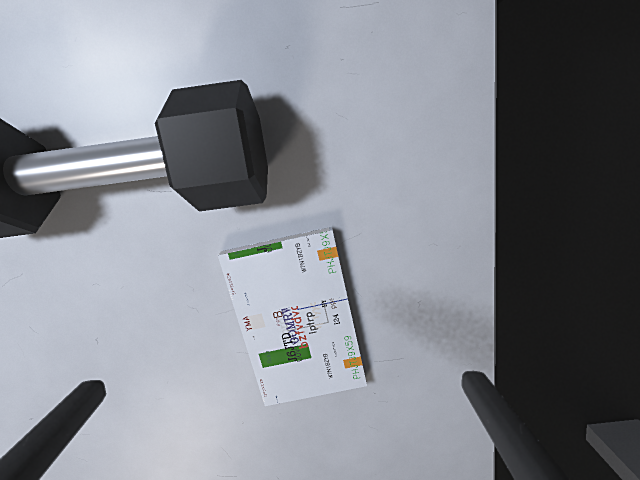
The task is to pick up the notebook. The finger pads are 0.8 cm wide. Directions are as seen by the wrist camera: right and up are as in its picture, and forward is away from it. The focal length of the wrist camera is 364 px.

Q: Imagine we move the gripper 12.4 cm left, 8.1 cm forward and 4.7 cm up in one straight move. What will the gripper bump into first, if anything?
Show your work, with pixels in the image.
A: Path of the gripper's tip: [283, 384] to [59, 229]
Height above the table: 16.6 cm to 7.4 cm
Nothing is in the way.
Answer: Nothing
